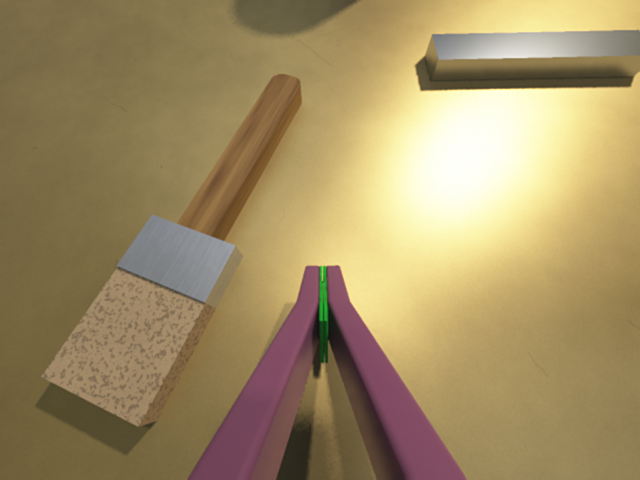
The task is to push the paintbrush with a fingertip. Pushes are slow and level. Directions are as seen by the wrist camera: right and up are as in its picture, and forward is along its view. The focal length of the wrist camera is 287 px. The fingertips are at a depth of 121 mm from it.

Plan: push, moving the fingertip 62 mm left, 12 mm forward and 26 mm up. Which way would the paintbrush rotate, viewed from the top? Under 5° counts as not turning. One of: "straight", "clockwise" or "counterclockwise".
straight
